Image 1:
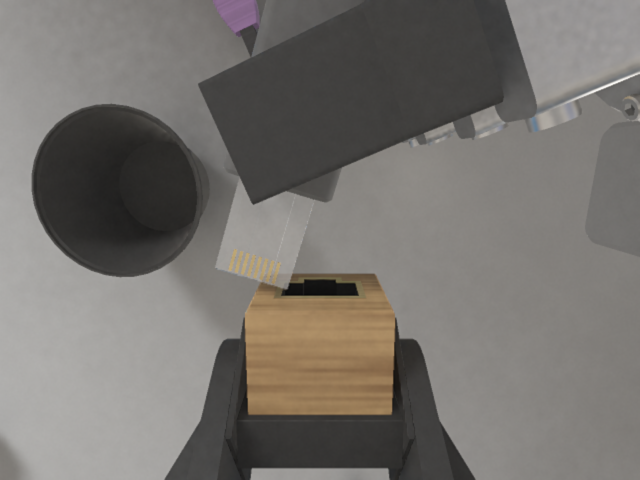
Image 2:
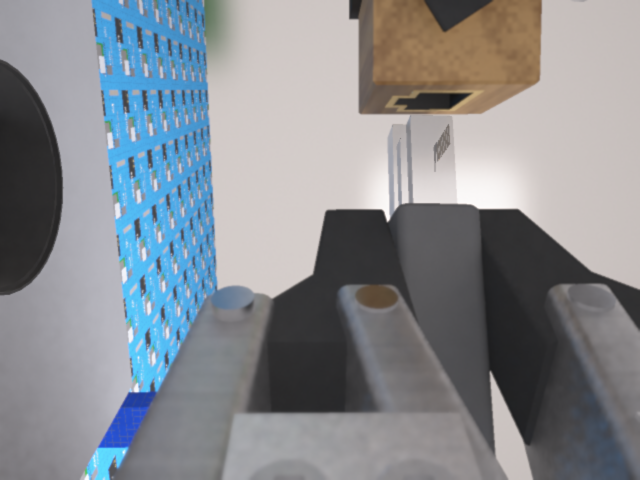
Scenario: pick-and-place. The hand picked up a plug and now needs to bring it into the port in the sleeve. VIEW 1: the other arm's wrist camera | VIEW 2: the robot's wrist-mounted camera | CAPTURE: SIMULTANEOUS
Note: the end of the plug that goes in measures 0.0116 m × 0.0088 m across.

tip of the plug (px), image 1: (254, 274)
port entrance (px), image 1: (319, 289)
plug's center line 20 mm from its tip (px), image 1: (288, 154)
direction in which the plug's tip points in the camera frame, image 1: [-0.29, 0.94, 0.17]
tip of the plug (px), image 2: (422, 130)
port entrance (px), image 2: (435, 101)
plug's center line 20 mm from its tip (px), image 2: (427, 248)
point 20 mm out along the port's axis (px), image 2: (434, 239)
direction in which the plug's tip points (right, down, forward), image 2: [0.01, -0.97, 0.23]
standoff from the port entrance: 2.6 mm
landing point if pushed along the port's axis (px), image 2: (422, 114)
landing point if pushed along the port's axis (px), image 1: (254, 290)
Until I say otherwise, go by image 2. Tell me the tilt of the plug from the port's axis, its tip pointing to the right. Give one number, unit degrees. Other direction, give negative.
-3
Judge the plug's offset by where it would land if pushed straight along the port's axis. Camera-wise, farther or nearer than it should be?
Farther
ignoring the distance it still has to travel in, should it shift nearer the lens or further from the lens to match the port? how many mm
nearer the lens, 10.5 mm
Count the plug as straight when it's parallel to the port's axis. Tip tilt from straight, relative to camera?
17° away from the camera.
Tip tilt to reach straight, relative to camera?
17° toward the camera.
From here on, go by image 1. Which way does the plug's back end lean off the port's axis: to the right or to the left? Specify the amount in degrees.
17 degrees right
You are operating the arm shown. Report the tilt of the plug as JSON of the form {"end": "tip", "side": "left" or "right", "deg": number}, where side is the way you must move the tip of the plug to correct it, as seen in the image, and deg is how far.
{"end": "tip", "side": "right", "deg": 17}
